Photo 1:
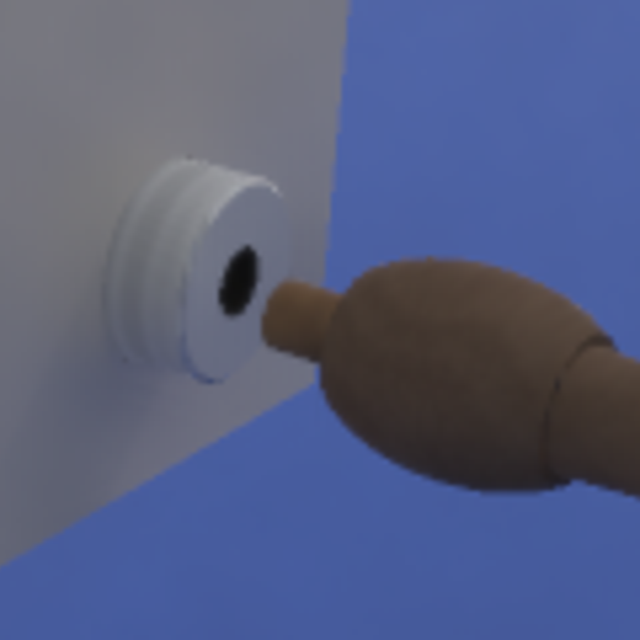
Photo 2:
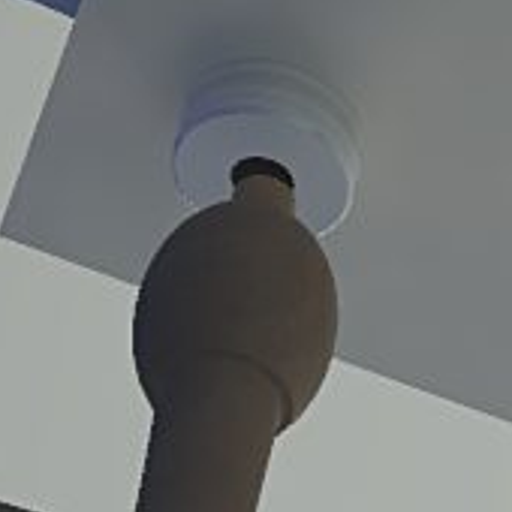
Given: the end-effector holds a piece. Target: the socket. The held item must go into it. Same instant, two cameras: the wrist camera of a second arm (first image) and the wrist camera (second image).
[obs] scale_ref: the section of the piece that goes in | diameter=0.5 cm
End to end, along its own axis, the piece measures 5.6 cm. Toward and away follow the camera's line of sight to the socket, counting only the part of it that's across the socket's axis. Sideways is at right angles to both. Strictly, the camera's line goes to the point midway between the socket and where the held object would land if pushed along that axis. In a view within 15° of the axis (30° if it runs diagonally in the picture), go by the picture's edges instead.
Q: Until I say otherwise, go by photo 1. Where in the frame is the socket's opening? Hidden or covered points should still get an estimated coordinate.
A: [239, 282]
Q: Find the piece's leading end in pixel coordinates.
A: [281, 313]
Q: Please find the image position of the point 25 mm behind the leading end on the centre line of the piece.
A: [610, 421]
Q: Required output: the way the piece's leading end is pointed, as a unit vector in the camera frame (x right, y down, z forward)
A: [-0.76, -0.27, 0.58]
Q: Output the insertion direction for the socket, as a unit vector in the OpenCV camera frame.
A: [-0.80, -0.25, 0.54]
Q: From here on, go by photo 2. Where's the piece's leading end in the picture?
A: [265, 198]
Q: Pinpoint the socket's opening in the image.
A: [262, 180]
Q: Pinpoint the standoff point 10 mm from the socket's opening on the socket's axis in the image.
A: [243, 263]
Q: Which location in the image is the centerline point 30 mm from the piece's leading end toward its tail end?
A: [204, 473]
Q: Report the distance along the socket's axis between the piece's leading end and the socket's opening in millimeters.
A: 5.3 mm
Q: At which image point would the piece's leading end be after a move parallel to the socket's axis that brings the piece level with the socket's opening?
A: [274, 155]
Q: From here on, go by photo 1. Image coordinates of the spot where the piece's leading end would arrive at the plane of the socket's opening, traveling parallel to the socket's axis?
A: [215, 294]
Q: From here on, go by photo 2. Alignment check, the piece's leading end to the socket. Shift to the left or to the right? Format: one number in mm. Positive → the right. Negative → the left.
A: -0.5
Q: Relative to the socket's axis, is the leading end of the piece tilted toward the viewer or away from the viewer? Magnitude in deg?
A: Away, 3°
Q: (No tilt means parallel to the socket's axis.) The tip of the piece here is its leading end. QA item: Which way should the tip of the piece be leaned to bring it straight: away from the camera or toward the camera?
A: The tip should be leaned 3° toward the camera.
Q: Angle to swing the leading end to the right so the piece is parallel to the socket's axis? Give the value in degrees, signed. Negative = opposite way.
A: 0
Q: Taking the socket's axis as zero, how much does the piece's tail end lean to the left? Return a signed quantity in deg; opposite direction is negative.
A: 0
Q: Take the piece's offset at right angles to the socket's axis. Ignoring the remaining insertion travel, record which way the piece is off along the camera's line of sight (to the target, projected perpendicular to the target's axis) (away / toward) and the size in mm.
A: Toward, 3.1 mm
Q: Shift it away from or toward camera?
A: Away
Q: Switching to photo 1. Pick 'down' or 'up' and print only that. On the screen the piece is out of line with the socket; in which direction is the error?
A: down
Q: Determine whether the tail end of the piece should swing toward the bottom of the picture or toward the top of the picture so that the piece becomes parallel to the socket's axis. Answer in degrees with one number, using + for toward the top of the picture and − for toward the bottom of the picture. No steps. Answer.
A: +2
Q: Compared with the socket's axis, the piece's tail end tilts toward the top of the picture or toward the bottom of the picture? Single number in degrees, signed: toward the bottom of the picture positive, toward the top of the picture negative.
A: +2
